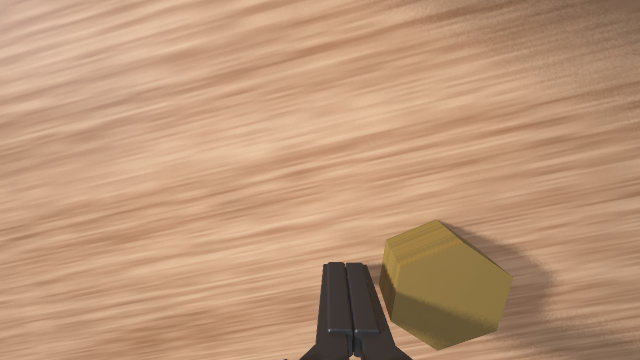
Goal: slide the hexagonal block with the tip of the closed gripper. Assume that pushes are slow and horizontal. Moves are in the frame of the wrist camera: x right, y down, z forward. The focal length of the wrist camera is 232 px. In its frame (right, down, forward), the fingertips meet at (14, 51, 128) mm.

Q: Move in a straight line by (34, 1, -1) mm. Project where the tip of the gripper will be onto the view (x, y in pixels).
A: (407, 274)

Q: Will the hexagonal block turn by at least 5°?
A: No
